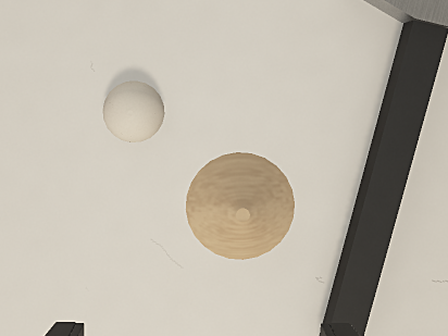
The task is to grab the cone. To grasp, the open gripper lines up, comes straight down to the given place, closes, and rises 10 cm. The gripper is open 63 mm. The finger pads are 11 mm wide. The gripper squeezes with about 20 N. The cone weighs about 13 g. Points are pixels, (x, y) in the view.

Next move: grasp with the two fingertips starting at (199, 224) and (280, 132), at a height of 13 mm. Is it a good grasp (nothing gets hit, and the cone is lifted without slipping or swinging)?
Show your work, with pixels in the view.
Way in: clear.
The fingers overlap it by 6 mm from their tips.
They meet a corner or a slope.
That's too steep for friction to hold.
Answer: No.
